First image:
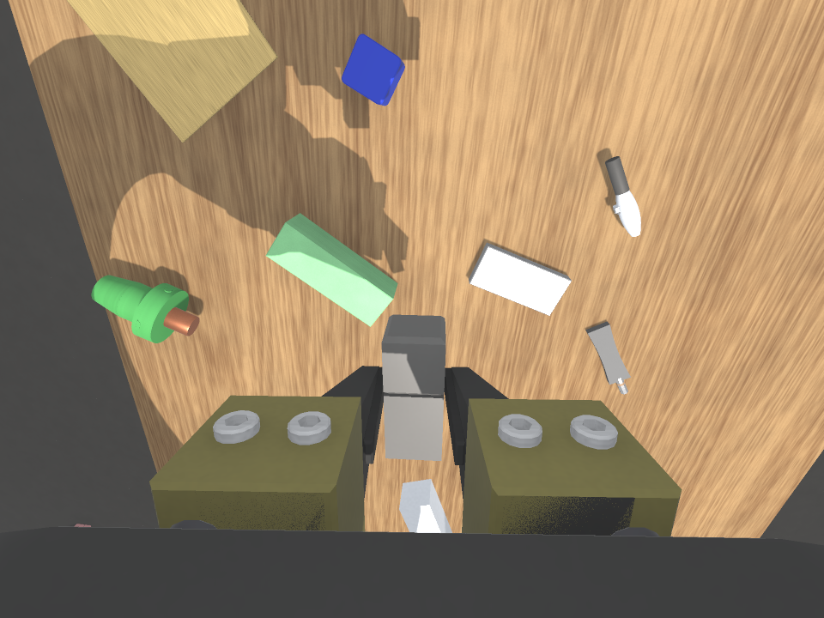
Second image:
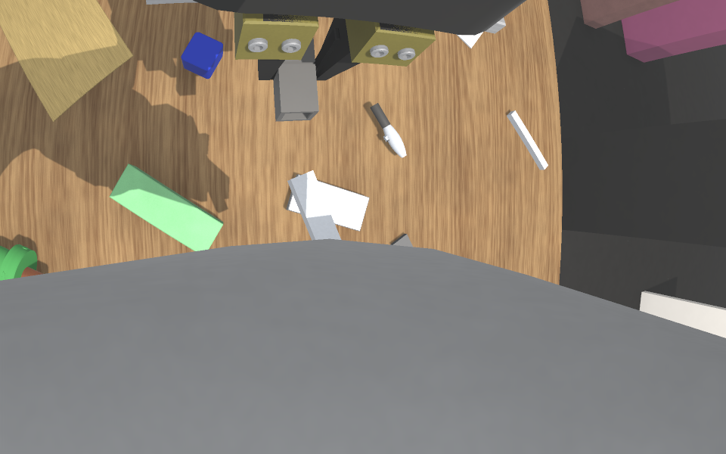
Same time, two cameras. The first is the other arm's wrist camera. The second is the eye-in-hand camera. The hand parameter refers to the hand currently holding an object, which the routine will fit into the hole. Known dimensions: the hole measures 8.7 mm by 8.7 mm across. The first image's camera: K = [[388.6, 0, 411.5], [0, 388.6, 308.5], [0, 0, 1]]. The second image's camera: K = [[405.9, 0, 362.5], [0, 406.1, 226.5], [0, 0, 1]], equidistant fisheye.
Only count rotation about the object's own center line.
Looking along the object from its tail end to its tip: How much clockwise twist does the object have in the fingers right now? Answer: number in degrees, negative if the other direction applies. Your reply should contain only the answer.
21
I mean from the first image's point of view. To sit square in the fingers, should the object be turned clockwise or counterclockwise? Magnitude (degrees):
Clockwise, 21 degrees
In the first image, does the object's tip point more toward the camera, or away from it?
Toward
